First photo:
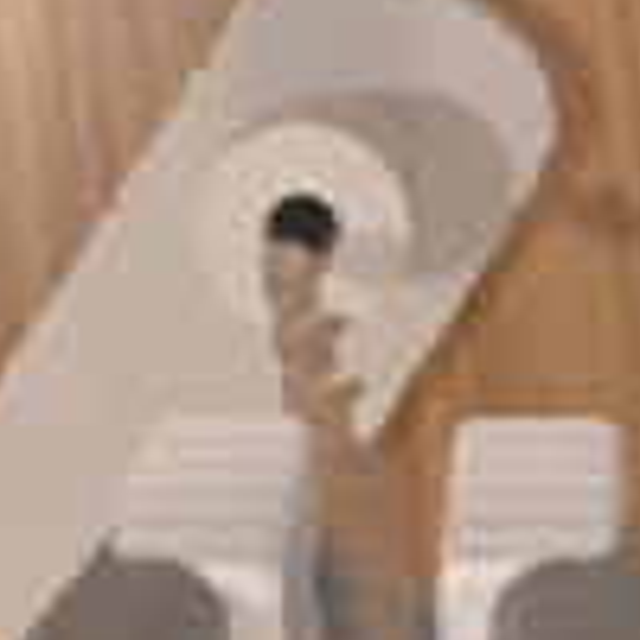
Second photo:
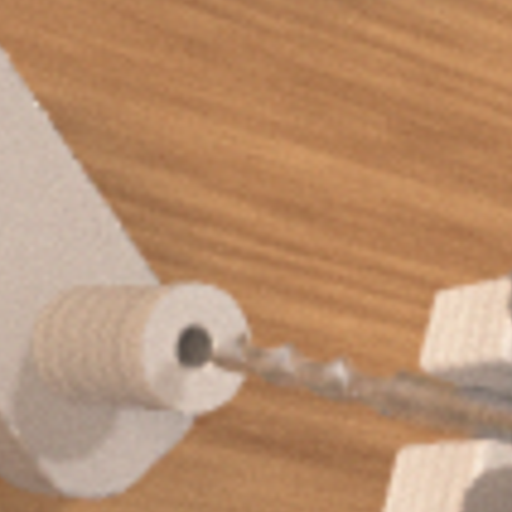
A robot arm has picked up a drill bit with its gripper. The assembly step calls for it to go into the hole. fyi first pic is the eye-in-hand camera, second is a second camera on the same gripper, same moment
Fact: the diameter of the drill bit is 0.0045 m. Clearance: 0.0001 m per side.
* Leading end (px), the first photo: x=296, y=261
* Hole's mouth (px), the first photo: x=300, y=229
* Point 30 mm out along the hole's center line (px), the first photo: x=257, y=312
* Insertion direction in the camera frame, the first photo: [-0.03, -0.02, 1.00]
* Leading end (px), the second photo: x=226, y=348
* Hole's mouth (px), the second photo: x=197, y=348
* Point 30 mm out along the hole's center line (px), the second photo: x=375, y=354
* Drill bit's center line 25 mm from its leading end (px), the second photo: x=341, y=378
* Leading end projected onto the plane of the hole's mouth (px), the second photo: x=189, y=347
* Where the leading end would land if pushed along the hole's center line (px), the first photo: x=304, y=244
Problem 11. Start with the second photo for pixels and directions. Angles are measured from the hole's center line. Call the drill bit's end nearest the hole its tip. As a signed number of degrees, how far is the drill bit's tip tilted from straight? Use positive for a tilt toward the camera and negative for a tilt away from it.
-9°
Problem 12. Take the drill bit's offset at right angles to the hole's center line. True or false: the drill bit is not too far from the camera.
True
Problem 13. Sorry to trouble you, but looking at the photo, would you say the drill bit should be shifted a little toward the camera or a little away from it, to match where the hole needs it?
away
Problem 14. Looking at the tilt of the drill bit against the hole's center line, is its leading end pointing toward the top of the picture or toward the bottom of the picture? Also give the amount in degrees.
Up, 6°
